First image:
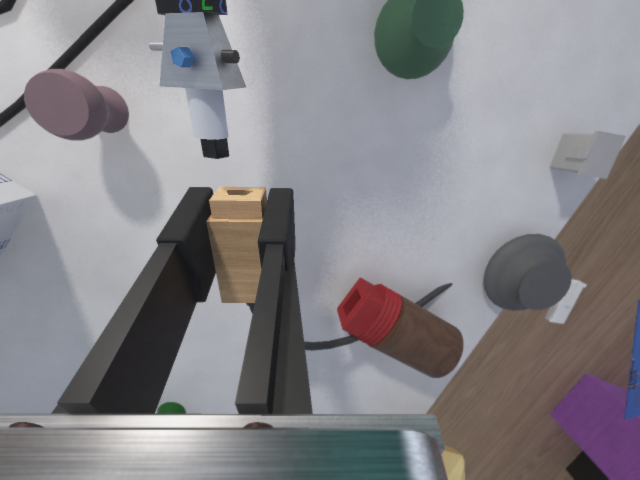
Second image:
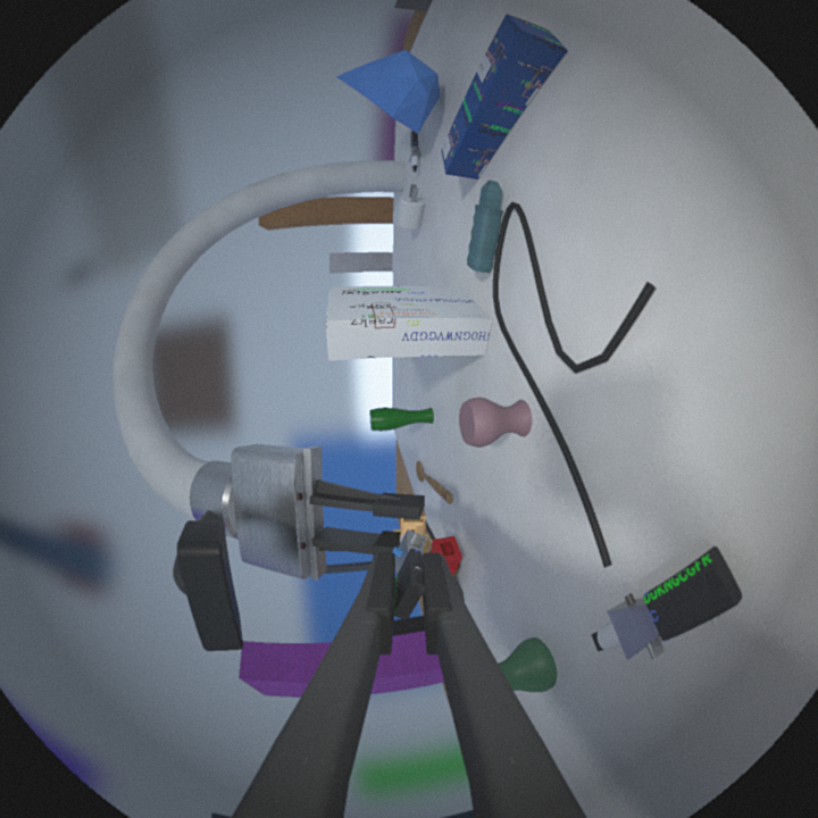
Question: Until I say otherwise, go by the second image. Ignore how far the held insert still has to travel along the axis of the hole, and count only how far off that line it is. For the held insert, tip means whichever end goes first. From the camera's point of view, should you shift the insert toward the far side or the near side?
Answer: The far side
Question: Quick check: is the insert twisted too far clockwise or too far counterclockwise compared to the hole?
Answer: clockwise
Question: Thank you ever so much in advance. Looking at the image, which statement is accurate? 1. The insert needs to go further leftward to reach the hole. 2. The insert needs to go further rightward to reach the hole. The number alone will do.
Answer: 2
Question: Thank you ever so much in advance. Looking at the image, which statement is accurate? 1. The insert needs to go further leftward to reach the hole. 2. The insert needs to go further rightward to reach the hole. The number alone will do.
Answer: 2
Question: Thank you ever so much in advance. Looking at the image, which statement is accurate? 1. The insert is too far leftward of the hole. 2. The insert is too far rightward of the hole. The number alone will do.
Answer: 1
